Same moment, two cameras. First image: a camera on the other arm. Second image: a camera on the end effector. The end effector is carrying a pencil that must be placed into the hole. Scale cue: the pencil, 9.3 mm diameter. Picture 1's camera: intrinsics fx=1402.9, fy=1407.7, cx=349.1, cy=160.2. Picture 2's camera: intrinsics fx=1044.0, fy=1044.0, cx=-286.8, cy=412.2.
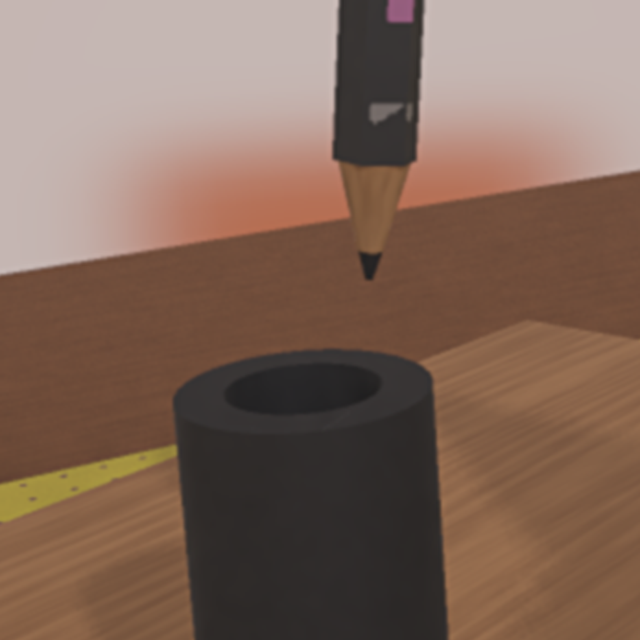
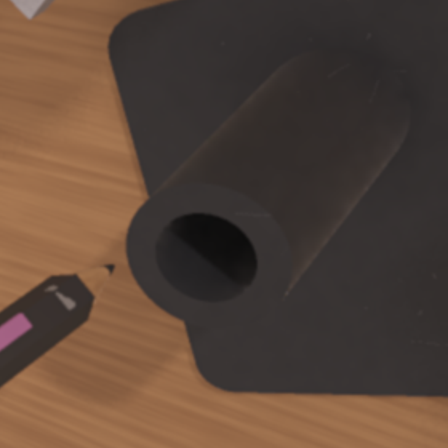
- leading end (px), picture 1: [369, 279]
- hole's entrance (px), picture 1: [303, 387]
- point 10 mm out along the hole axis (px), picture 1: [295, 293]
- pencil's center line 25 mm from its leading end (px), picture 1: [379, 48]
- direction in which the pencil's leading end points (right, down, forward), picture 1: [-0.04, 0.99, 0.15]
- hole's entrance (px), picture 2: [204, 258]
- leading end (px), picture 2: [112, 266]
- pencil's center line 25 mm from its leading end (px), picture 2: [27, 329]
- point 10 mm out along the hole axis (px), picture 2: [178, 288]
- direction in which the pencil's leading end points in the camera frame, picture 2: [0.72, -0.46, 0.51]
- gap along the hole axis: 9 mm
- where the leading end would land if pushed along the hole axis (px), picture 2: [136, 241]
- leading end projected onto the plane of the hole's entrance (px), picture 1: [374, 357]

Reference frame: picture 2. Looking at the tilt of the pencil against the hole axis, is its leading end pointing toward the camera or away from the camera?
away

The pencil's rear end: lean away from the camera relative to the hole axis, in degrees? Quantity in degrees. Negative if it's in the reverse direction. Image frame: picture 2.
-2

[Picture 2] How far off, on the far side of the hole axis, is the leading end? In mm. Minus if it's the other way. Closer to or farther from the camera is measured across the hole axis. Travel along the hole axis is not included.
6

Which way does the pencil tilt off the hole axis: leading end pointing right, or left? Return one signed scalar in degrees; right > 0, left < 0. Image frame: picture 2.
6

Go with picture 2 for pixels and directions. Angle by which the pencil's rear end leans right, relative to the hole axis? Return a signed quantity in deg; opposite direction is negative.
-6

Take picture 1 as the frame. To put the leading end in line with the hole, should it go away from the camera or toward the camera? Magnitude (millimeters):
toward, 9 mm

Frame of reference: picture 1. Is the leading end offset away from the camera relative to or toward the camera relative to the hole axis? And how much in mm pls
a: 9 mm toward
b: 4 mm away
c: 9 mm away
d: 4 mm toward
c

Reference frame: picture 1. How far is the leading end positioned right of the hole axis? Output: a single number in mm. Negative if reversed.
8

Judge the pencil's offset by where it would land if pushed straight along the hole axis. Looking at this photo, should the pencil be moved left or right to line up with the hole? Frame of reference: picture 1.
It should be moved left.
